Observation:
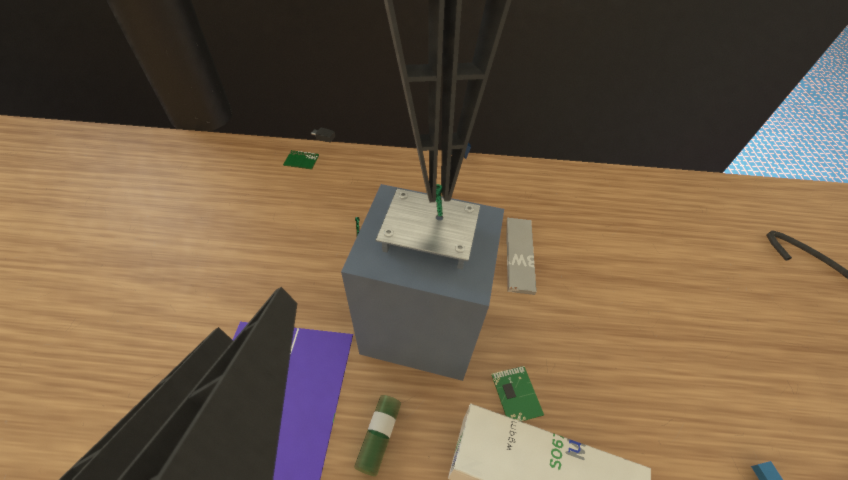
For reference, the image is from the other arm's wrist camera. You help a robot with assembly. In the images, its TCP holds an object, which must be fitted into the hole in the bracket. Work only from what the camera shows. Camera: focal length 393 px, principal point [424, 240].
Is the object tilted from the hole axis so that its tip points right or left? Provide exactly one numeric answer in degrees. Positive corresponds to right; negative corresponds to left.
7
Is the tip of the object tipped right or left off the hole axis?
Right
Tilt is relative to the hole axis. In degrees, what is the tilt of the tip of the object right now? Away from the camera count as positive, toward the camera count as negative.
+7°
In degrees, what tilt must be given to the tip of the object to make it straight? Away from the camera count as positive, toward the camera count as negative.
-7°
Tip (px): [440, 214]
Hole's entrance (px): [439, 217]
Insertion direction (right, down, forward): [-0.04, 0.62, 0.78]
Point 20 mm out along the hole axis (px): [442, 191]
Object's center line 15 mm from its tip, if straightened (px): [442, 194]
